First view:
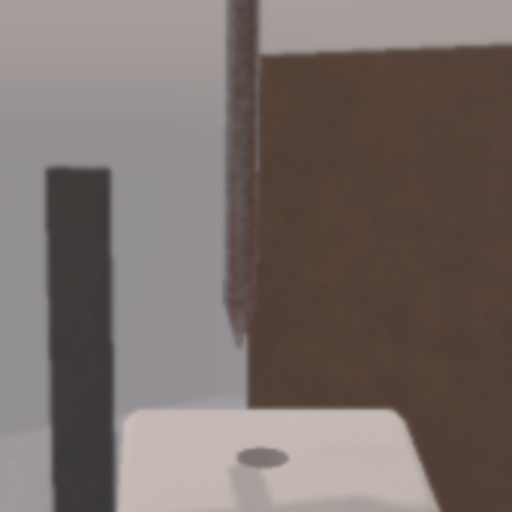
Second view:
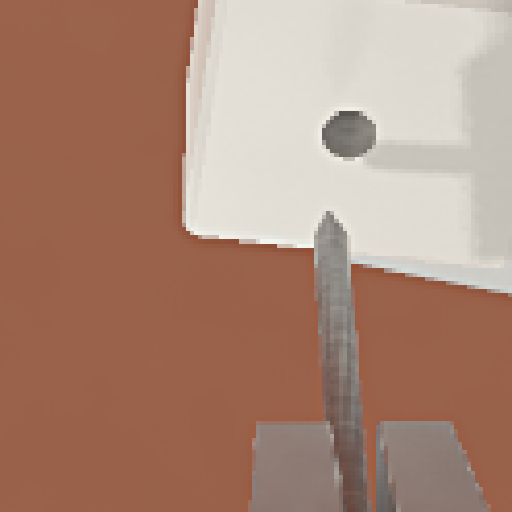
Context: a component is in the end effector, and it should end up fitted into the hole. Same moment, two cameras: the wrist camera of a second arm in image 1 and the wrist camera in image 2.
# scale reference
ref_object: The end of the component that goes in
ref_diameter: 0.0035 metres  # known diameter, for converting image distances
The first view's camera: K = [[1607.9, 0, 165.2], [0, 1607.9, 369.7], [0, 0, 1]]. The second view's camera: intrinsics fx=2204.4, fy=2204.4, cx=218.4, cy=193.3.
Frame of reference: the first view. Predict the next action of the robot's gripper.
Shift the component 3 mm right and 2 mm toward the camera. Then push it straight in.
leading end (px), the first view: (239, 347)
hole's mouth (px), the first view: (262, 457)
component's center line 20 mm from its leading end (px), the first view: (241, 166)
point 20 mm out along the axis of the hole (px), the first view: (266, 282)
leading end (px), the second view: (328, 211)
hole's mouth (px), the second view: (349, 134)
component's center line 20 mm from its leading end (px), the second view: (336, 322)
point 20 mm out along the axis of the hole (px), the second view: (360, 234)
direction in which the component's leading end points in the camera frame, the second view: [0.00, -0.52, 0.85]
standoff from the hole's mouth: 12 mm
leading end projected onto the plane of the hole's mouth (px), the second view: (323, 153)
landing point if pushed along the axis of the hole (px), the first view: (237, 449)
